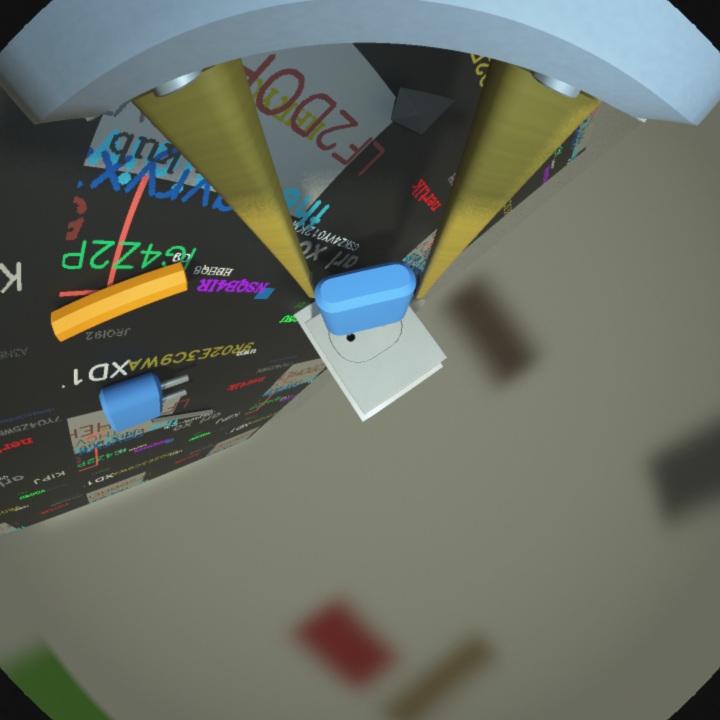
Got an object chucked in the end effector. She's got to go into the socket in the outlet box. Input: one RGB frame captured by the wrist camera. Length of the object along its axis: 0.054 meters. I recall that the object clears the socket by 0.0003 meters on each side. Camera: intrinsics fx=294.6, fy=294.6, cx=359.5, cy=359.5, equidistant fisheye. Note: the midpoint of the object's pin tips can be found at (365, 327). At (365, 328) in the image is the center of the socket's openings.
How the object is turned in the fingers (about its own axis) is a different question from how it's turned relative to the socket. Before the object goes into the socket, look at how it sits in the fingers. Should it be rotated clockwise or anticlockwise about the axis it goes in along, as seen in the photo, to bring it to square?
It should be rotated clockwise.
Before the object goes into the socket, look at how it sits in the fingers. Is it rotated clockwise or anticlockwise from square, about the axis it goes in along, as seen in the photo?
It's rotated anticlockwise from square.
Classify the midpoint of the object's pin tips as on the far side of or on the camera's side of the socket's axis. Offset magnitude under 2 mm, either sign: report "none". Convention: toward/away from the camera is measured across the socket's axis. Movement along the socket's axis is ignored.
none
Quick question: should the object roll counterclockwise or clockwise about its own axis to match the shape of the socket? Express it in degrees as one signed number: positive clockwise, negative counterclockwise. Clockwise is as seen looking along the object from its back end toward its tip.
-19
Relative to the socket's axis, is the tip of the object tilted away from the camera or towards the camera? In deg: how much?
0°
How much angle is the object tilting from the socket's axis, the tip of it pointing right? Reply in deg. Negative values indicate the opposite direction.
0
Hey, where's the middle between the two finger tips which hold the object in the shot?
(365, 293)
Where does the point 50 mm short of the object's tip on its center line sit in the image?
(365, 287)
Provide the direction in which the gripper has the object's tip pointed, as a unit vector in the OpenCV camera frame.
[0.02, 0.20, 0.98]
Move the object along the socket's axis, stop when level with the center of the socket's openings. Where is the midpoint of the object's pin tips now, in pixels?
(365, 327)
